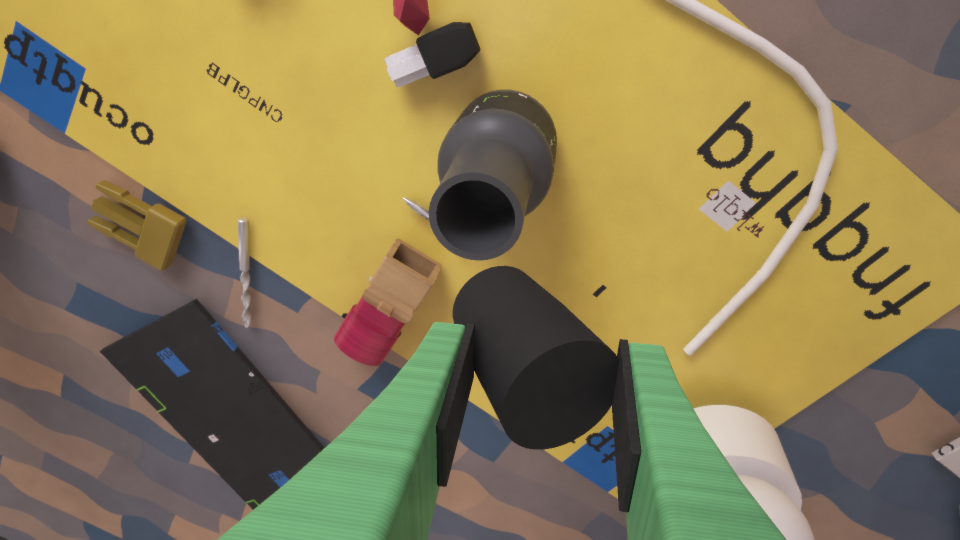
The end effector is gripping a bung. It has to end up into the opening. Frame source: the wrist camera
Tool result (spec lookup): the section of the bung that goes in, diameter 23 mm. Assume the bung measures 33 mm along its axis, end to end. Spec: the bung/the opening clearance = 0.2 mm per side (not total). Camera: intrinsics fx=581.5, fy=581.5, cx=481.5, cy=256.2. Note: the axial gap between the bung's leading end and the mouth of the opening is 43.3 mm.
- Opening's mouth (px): [475, 218]
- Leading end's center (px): [494, 305]
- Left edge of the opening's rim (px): [437, 206]
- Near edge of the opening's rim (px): [486, 182]
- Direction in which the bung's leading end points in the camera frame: [-0.37, -0.44, 0.82]
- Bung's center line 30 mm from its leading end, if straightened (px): [473, 393]
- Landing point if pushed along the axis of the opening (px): [513, 225]

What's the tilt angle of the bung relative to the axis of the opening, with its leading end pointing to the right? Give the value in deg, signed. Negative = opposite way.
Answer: -29

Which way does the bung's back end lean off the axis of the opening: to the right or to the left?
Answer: Right

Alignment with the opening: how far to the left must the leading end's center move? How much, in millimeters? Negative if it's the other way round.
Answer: 11.4

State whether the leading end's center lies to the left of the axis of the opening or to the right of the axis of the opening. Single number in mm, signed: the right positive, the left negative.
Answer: 11.4
